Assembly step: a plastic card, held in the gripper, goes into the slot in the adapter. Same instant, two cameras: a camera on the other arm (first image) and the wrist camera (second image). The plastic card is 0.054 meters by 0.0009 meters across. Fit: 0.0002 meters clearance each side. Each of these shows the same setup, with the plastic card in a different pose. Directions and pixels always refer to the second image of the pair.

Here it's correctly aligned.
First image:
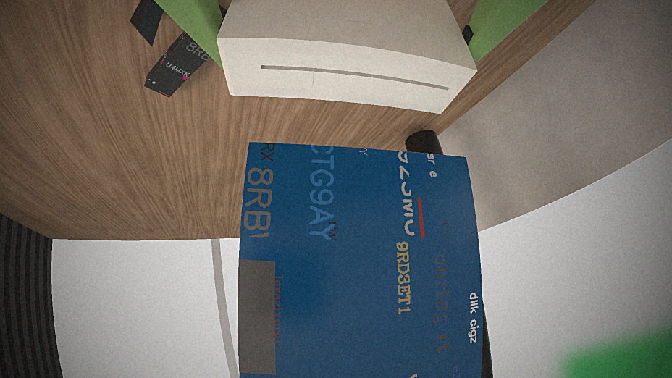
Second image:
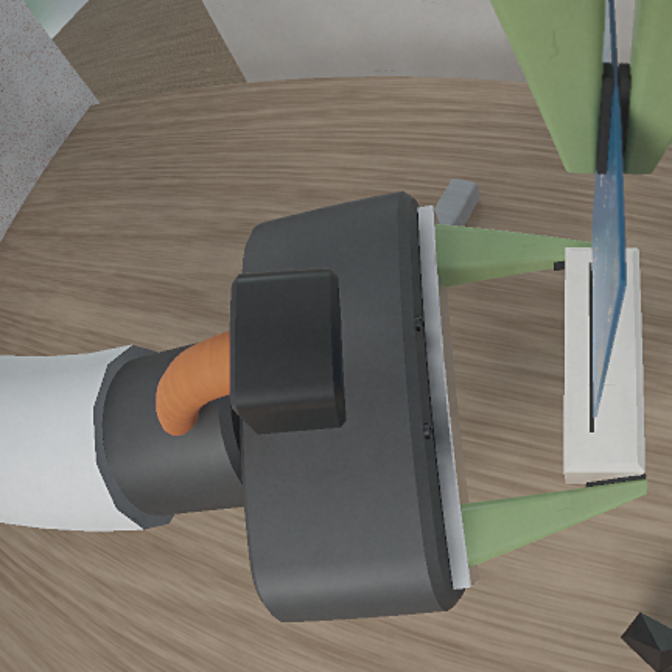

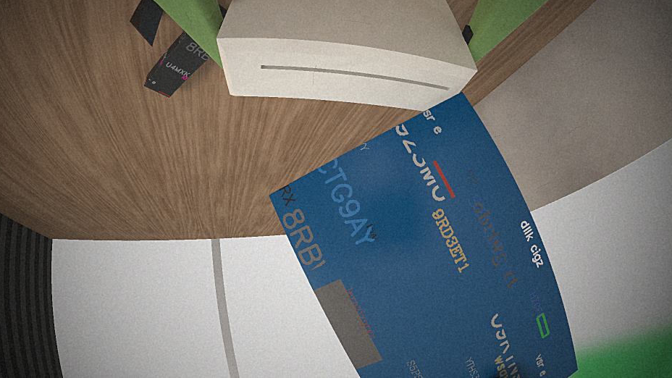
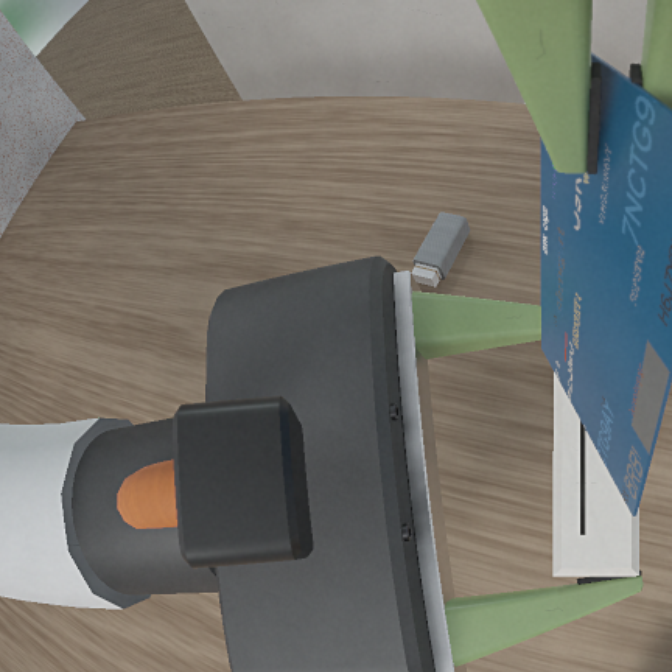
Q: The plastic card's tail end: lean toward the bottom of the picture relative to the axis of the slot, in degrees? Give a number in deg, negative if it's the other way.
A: -26
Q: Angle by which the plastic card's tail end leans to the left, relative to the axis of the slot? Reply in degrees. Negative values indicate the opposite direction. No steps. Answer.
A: -2
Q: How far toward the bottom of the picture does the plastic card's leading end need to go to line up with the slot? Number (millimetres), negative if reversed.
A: -0.2
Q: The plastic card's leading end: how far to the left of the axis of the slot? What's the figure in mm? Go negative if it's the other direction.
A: 0.0
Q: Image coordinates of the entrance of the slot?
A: (582,436)
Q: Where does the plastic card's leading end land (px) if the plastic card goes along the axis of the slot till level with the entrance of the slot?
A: (582,437)

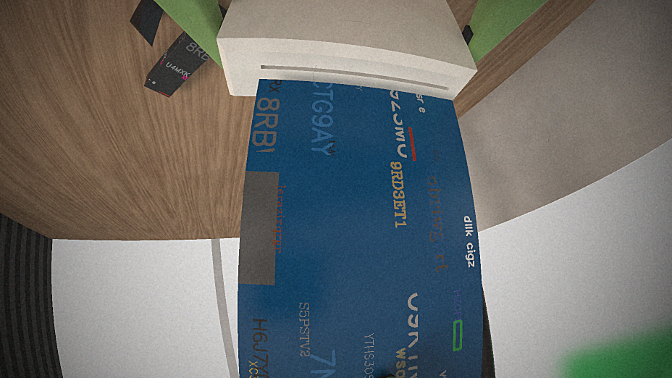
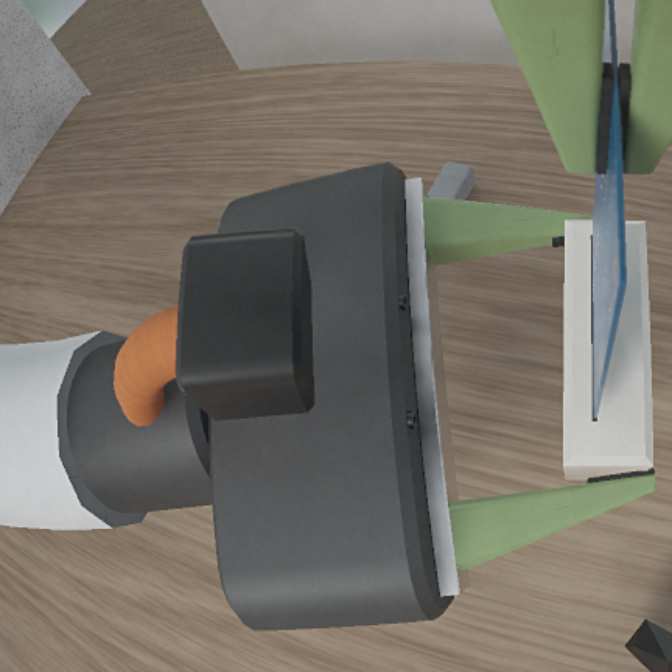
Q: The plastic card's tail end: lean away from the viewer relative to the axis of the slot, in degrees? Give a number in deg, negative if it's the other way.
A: 0
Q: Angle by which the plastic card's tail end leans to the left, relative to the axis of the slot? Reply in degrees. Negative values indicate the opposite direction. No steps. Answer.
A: 0
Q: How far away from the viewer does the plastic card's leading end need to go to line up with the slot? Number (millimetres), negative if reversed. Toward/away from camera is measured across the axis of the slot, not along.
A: 0.0
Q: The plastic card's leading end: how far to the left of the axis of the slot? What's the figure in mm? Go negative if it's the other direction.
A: -0.1
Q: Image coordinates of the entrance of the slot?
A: (593,323)
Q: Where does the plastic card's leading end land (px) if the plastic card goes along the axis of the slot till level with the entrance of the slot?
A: (594,323)

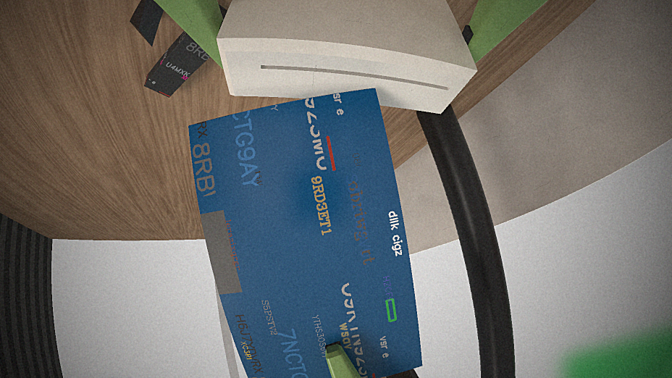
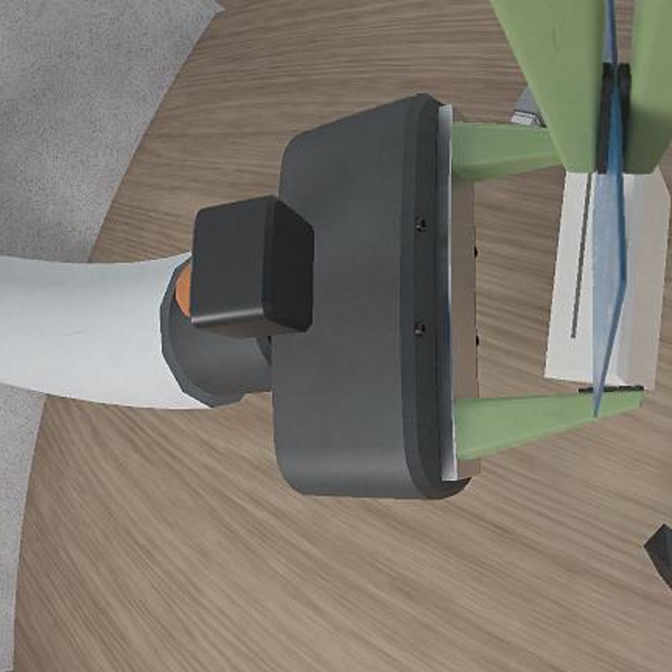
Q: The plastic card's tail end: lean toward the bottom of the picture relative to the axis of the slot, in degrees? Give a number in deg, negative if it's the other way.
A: -11
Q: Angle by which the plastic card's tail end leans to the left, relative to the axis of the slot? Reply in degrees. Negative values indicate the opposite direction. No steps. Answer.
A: -17
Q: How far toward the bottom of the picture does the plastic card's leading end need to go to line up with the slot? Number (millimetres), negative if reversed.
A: -22.5
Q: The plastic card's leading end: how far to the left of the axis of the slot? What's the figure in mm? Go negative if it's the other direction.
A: -5.1
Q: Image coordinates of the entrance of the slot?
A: (582,244)
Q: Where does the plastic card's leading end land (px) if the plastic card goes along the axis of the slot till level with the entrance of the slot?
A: (600,321)

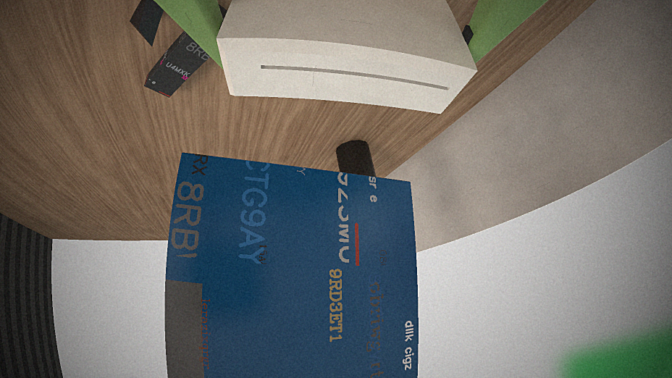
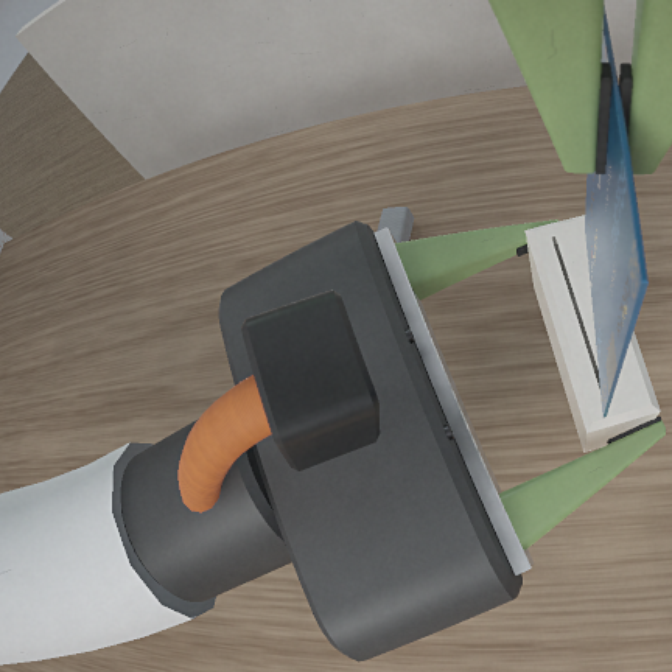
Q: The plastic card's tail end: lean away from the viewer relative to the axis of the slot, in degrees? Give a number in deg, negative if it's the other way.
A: 0
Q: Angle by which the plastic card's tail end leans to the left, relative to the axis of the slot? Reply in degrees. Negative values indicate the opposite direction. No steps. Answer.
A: 0
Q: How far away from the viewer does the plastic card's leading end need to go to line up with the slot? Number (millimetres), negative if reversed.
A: 12.8
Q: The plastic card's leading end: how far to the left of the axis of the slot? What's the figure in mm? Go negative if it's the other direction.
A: -5.5
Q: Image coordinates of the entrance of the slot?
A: (576,309)
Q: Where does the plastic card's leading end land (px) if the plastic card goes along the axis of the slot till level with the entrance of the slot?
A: (591,348)
